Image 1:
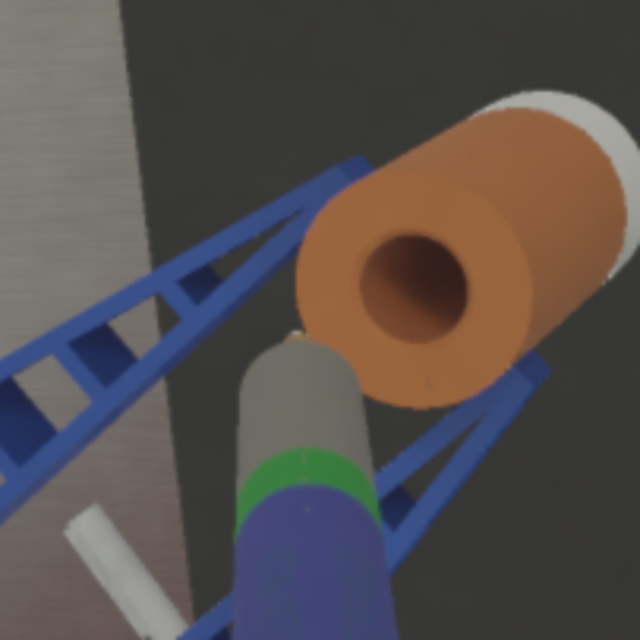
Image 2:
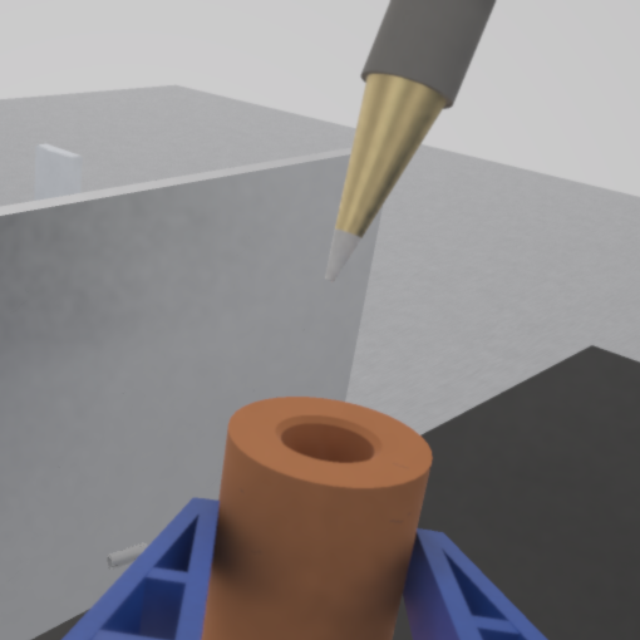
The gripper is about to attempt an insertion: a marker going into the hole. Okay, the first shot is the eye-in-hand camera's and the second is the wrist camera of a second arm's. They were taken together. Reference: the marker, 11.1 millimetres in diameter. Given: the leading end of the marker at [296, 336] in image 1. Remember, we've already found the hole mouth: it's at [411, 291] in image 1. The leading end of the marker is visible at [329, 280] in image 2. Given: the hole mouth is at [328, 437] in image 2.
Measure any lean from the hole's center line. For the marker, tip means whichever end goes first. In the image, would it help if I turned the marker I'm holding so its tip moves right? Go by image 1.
Yes
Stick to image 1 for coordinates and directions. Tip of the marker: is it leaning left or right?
Left.
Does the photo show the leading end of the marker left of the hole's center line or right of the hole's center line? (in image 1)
Left
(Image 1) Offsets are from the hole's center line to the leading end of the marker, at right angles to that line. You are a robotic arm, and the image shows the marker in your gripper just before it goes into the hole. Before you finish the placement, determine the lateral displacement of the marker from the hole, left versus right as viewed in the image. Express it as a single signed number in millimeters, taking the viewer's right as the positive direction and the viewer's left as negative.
-5 mm
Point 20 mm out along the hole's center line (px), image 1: [346, 337]
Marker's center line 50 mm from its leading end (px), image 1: [305, 487]
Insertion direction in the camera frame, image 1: [0.51, -0.30, 0.81]
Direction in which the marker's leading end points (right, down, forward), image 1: [0.16, -0.30, 0.94]
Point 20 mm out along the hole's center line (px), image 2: [353, 291]
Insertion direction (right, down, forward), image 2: [-0.07, 0.92, 0.39]
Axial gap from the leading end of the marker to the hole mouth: 22 mm
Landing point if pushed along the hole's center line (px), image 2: [302, 444]
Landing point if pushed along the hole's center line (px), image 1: [370, 285]
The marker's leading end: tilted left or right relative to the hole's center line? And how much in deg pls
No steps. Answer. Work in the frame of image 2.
Left, 13 deg
